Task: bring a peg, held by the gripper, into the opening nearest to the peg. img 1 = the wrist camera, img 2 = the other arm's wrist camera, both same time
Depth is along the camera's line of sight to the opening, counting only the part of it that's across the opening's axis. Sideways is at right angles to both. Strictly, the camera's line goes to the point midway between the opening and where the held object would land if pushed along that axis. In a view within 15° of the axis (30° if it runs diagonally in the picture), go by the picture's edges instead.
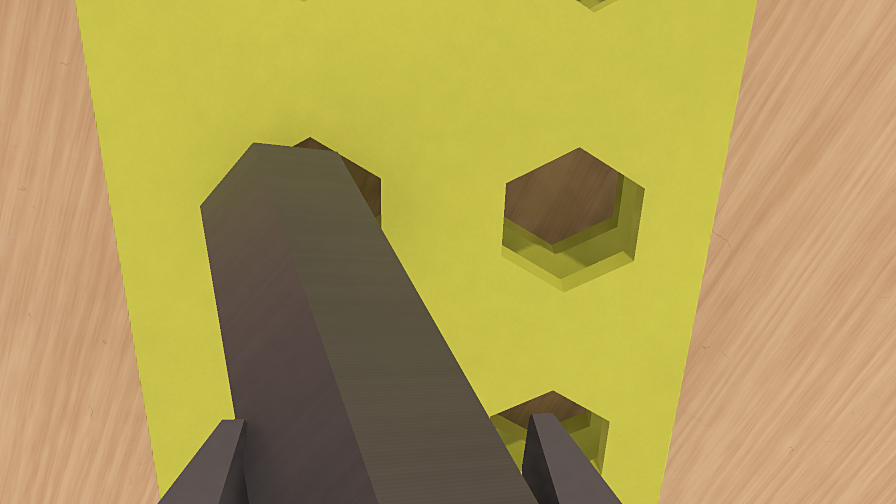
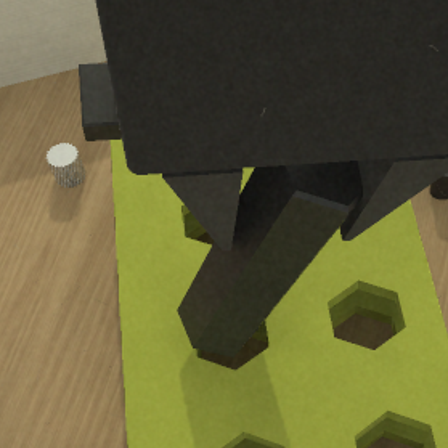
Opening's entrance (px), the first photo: [313, 213]
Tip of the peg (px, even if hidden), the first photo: [284, 209]
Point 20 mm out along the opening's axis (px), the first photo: [292, 253]
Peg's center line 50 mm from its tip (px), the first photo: [343, 371]
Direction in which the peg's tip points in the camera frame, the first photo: [-0.35, -0.50, 0.79]
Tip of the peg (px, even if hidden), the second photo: [216, 321]
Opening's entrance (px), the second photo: [230, 333]
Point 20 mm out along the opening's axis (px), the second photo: [225, 306]
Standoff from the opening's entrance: 5.8 mm
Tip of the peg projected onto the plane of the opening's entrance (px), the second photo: [218, 329]
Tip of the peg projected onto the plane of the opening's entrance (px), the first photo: [290, 199]
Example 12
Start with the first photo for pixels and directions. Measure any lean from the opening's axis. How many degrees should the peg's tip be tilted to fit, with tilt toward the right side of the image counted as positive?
22.6°
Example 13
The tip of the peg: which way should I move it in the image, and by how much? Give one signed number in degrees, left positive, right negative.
-22.6°
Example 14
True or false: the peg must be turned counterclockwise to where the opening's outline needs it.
False
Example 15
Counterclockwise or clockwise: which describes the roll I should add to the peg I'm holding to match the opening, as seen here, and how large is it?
Clockwise, 17.6°.
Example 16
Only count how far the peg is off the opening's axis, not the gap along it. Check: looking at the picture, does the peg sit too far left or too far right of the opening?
Too far left
